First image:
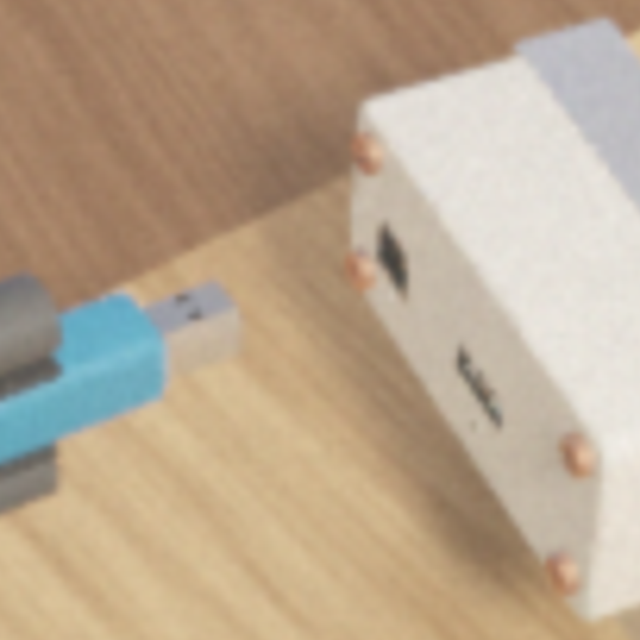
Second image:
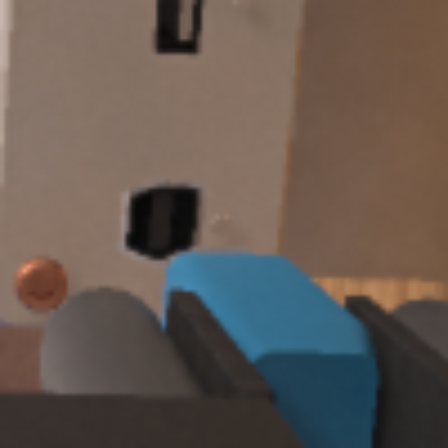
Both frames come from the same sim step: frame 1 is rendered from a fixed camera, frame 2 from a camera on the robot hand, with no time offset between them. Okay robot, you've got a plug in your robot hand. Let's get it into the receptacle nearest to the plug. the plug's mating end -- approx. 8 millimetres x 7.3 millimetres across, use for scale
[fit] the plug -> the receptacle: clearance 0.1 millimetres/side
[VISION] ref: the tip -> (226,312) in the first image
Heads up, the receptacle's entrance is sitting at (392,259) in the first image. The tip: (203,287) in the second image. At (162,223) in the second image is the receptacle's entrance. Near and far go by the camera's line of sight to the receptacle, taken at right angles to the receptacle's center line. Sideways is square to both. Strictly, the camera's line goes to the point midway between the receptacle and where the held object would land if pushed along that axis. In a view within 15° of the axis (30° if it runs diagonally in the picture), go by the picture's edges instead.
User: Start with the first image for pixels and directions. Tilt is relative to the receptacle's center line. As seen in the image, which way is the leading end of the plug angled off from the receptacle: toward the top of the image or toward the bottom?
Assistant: top

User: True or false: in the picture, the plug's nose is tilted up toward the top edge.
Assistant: True

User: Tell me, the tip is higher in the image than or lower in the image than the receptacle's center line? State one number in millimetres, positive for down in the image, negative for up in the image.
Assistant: 0

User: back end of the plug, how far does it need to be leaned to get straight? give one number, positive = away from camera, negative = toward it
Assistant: +4.9°

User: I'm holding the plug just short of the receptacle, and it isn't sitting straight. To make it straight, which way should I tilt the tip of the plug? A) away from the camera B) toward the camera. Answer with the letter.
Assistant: B

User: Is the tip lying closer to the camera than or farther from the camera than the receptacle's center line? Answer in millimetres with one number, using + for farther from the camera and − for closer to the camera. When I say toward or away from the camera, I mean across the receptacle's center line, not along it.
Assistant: -1
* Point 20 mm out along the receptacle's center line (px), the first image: (251,302)
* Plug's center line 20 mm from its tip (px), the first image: (88,366)
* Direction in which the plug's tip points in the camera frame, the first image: [0.87, -0.31, 0.39]
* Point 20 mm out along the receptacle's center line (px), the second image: (196,281)
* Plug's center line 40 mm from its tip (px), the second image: (305,411)
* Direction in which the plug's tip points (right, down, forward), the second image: [-0.07, -0.21, 0.98]
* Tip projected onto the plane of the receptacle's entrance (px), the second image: (161,216)
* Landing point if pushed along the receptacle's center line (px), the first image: (395,261)
